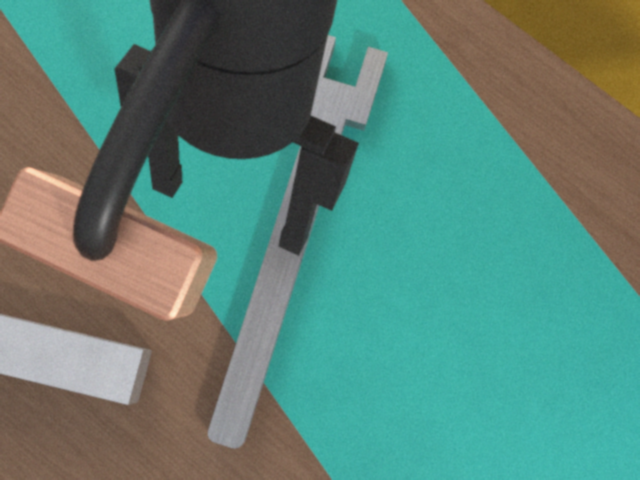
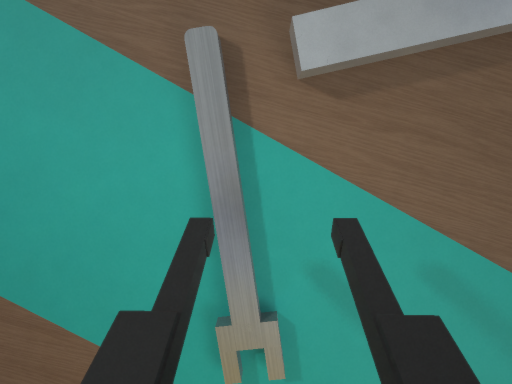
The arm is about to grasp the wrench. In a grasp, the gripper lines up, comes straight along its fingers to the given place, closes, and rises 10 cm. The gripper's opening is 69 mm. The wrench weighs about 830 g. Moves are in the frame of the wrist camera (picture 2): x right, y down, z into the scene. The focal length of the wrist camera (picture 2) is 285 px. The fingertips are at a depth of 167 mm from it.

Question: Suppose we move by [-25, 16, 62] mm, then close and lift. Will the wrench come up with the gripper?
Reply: Yes.
